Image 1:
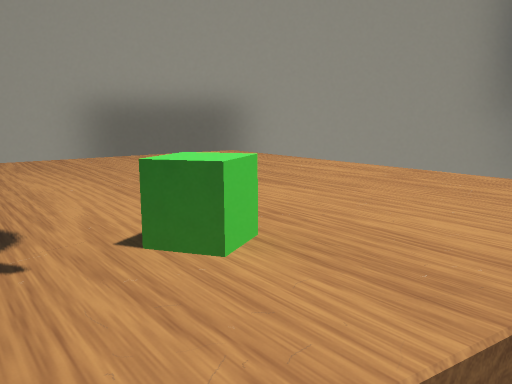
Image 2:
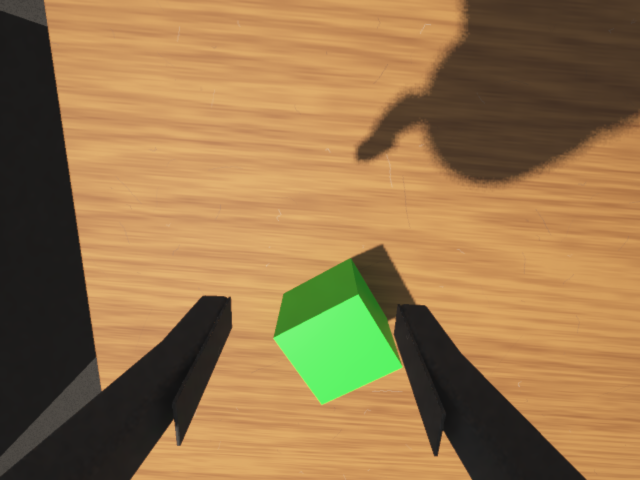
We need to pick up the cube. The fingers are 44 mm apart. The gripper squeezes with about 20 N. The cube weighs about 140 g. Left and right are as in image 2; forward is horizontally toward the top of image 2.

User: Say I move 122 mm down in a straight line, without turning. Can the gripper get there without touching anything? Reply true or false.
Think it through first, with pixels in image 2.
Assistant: Path of the gripper's tip: (313, 315) to (318, 208)
Height above the table: 137 mm to 16 mm
Nothing is in the way.
Answer: true
